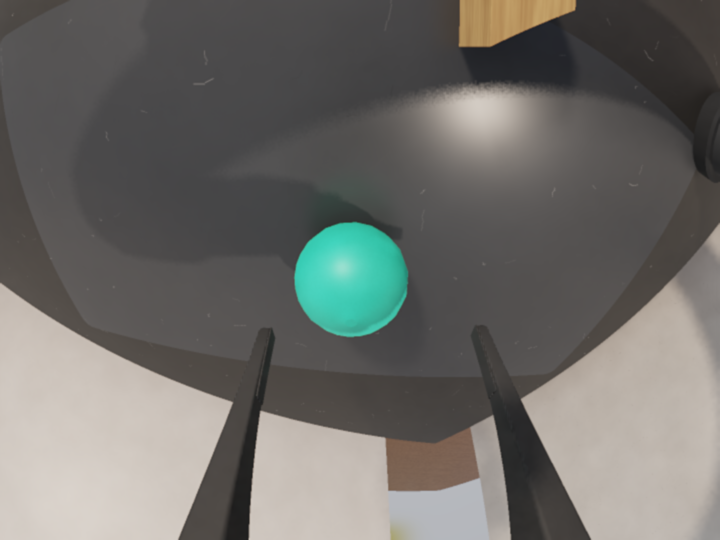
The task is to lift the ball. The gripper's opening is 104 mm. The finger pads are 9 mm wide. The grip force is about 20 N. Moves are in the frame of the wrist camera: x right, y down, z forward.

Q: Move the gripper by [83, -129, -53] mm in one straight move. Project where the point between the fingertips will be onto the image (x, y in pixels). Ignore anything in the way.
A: [554, 62]

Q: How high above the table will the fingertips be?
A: 39 mm

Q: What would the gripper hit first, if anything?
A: Nothing

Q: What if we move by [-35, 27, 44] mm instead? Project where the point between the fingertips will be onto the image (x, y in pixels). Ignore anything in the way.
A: [318, 359]

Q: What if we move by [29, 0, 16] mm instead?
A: [425, 326]

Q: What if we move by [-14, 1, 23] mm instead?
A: [349, 326]

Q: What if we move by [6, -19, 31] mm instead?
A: [382, 292]

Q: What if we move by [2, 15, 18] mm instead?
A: [376, 352]

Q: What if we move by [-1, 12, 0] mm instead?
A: [373, 355]

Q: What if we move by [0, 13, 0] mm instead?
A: [375, 359]

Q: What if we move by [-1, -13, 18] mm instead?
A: [372, 303]
